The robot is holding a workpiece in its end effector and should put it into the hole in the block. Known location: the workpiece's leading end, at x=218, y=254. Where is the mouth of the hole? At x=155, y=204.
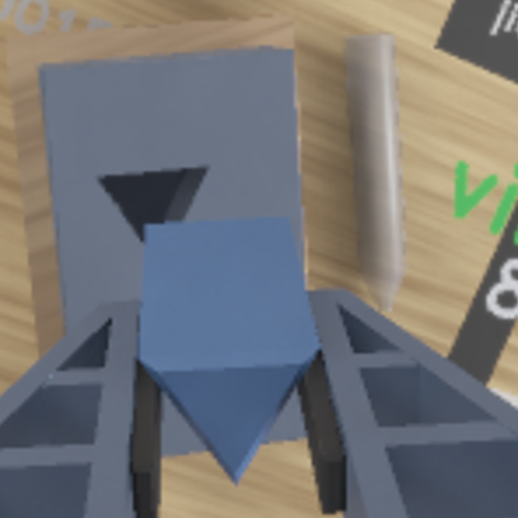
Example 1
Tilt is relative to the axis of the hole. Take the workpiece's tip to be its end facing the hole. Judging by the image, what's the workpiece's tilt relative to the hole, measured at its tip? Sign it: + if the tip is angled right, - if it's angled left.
8.1°

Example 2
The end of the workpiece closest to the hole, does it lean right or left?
It leans right.

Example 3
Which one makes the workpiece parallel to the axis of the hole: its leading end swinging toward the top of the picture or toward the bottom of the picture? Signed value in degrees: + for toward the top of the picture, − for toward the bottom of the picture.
-11.0

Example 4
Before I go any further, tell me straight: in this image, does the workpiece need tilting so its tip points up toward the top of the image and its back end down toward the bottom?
No

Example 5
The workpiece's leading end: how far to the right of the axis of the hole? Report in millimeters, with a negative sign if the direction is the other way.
-1.1

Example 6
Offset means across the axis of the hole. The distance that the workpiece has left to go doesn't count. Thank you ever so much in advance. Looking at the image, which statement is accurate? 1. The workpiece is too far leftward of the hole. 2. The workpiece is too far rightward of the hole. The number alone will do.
1

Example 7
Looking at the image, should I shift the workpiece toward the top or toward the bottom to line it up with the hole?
Shift it toward the bottom of the image.

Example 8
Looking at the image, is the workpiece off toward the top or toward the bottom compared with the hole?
It's off toward the top of the image.

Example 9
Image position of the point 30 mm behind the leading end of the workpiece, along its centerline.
x=228, y=365

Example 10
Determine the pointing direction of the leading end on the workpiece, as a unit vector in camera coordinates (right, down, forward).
[-0.02, -0.39, 0.92]

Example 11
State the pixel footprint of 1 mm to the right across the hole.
5.1

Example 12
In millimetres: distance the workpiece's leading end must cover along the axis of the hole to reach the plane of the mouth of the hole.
Hard to tell from nearly end-on: about 60 to 83 mm. A look from the side would help.

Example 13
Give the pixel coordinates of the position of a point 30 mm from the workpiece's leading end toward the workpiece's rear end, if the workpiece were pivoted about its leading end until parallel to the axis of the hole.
x=269, y=313

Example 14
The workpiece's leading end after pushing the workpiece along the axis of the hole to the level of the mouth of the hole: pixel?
x=149, y=174
